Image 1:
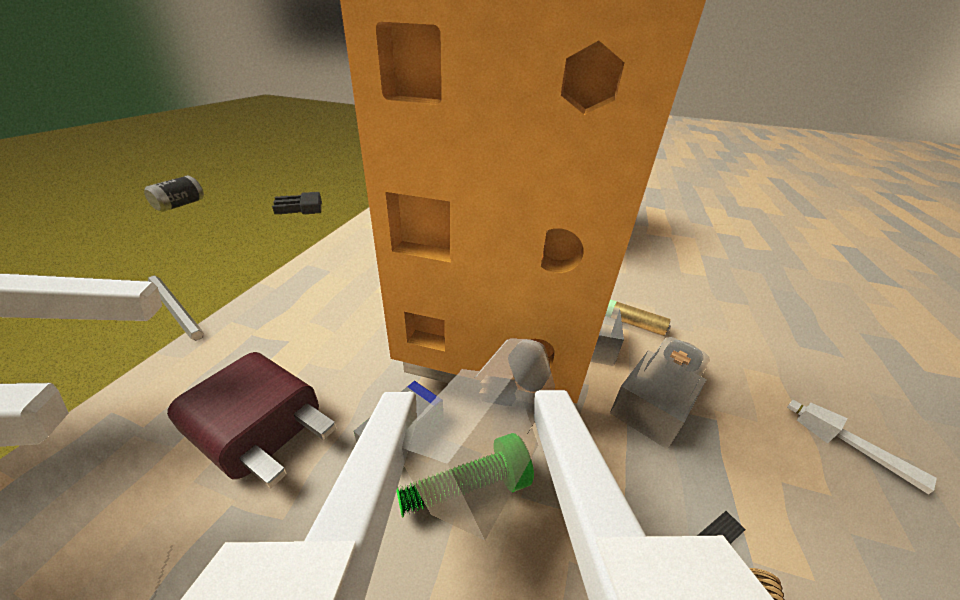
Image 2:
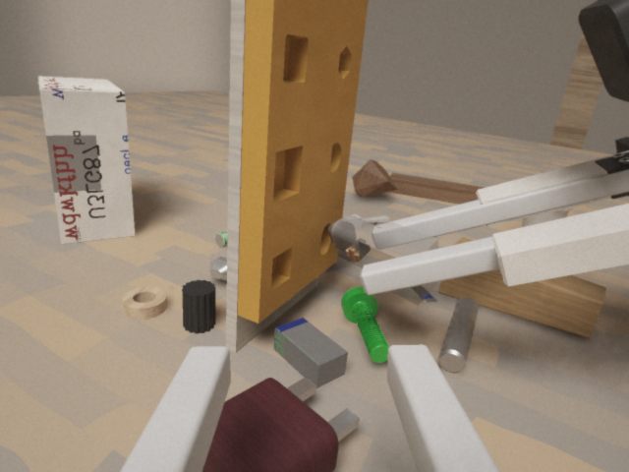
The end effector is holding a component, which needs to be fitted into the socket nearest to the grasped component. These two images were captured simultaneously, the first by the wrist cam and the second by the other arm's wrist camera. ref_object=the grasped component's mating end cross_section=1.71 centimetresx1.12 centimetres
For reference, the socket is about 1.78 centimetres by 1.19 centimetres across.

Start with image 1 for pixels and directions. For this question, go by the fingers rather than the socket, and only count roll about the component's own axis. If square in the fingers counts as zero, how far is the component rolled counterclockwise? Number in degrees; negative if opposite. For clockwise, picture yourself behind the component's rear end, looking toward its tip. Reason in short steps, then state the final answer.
Across its tip, its midline runs from (532, 351) to (546, 352)
Square in the fingers, that would run from (532, 348) to (546, 354)
So it's rolled about 22° counterclockwise
So: +22

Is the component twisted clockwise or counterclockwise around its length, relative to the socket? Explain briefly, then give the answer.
Across its tip, its midline runs from (532, 351) to (546, 352)
Matched to the socket, that would run from (532, 348) to (546, 355)
So it's rolled about 25° counterclockwise
So: counterclockwise

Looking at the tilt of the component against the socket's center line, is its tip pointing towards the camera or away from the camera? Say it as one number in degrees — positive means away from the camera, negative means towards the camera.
0

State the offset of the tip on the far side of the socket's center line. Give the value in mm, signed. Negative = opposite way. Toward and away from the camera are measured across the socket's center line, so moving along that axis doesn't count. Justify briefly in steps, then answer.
Image 1: tip at (539, 351), socket at (537, 356)
Image 2: tip at (332, 230), socket at (326, 239)
Let g be the gap along the axis, d the offset away from image 1's camera, and s the offset to the right in image 1
s ≈ 0.5 mm
In image 1 it looks -1.9 mm out along the axis: 0.7 g + 0.72 d = -1.9
In image 2 it looks -5.2 mm across the axis (down is positive): 0.91 d - 0.41 s = -5.2
Solving: g = 2.9 mm, d = -5.5 mm
So: -5.5
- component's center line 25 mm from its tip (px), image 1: (505, 398)
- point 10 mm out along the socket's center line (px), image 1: (533, 376)
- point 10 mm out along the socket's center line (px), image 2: (342, 244)
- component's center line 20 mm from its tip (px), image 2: (361, 243)
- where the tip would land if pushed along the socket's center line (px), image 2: (327, 229)
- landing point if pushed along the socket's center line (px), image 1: (540, 346)
